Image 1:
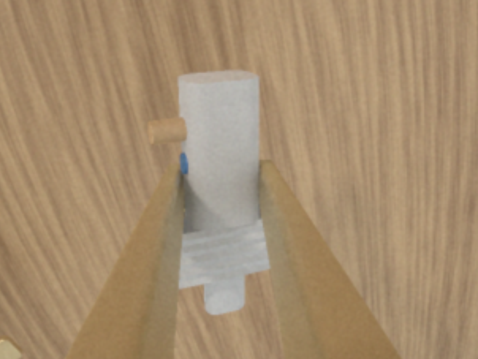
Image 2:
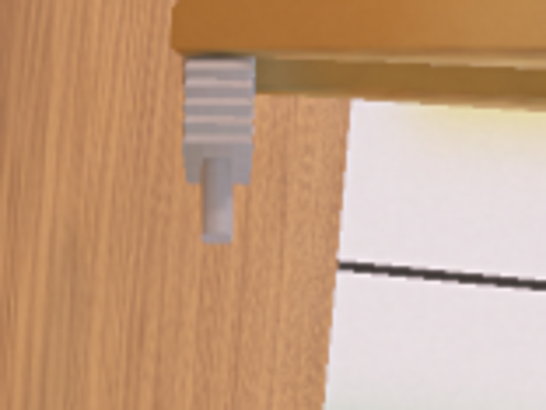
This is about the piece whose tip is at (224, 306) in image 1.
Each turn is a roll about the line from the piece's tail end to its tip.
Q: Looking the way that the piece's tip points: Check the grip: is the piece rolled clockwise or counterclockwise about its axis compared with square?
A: Counterclockwise
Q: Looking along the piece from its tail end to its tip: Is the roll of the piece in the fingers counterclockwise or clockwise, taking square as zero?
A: Counterclockwise
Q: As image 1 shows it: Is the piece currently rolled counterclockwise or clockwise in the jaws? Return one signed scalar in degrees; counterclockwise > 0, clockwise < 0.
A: 18.9
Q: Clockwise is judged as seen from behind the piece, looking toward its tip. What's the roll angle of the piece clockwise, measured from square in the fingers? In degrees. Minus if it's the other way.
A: -18.9
